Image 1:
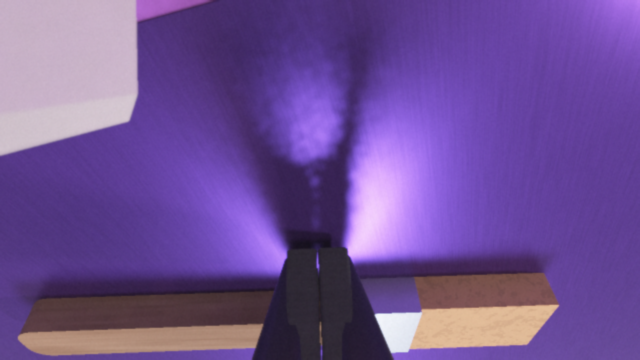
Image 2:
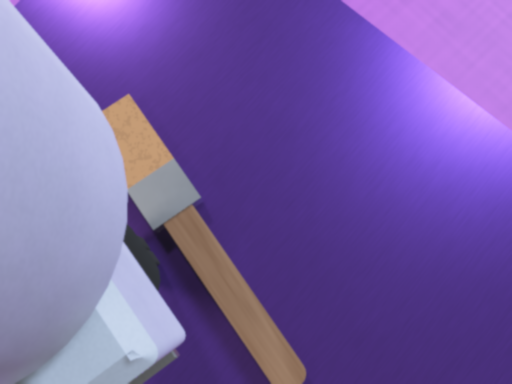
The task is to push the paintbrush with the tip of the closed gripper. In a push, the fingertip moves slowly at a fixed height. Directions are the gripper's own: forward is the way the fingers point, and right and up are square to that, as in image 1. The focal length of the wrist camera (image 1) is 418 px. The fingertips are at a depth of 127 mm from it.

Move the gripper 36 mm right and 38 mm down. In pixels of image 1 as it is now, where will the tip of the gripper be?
(418, 316)

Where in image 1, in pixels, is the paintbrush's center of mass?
(316, 318)

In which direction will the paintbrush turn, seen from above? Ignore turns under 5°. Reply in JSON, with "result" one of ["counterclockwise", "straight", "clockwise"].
{"result": "clockwise"}

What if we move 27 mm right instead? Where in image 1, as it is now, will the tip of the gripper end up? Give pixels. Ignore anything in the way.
(406, 260)
